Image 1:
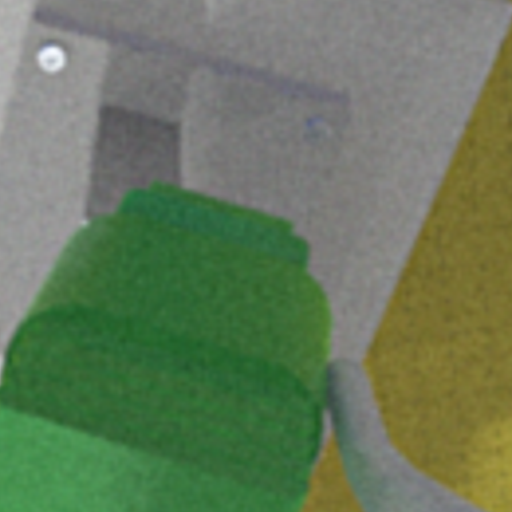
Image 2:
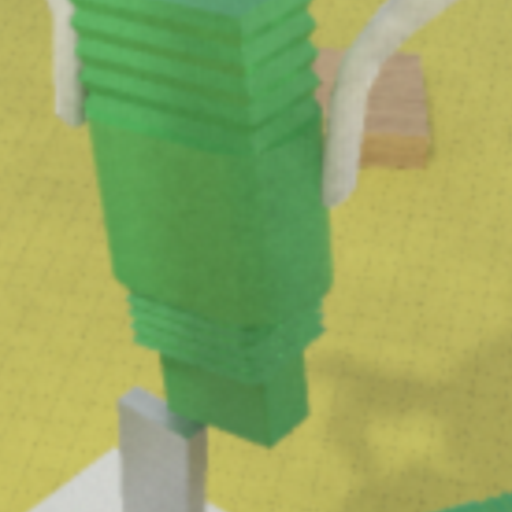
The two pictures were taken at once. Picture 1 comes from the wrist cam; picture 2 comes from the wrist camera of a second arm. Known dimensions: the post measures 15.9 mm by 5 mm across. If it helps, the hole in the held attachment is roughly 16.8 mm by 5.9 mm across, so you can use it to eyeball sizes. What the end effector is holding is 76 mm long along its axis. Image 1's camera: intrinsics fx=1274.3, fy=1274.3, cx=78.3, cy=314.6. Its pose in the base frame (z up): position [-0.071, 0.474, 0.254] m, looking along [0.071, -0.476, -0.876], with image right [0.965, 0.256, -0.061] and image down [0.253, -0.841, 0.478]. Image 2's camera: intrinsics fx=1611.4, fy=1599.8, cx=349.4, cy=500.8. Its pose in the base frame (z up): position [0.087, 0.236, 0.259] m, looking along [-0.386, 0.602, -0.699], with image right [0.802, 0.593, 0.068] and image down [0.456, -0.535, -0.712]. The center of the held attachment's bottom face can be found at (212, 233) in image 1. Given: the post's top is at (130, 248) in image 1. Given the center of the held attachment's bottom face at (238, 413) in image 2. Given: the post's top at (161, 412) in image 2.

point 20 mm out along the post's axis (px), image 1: (126, 309)
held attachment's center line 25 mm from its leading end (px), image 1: (191, 302)
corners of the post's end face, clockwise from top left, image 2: (117, 400), (136, 385), (207, 425), (187, 440)
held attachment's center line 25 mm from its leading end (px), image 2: (223, 287)
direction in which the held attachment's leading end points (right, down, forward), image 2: [0.05, 0.78, 0.63]
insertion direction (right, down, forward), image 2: [-0.07, 0.71, 0.70]
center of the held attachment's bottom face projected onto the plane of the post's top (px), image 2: (237, 421)
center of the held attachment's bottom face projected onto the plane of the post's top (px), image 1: (212, 228)
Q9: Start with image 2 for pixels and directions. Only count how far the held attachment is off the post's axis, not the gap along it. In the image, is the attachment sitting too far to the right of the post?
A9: Yes
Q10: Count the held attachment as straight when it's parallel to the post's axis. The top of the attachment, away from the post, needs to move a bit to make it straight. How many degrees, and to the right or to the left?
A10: 7° to the right
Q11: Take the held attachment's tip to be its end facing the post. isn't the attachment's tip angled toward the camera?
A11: yes
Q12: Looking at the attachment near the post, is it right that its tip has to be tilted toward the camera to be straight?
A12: No
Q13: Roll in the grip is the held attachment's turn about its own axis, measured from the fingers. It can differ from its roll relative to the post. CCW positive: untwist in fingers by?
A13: +14°
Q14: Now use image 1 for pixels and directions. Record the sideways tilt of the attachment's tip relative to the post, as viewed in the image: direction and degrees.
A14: Right, 8°
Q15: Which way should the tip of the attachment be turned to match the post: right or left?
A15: Left
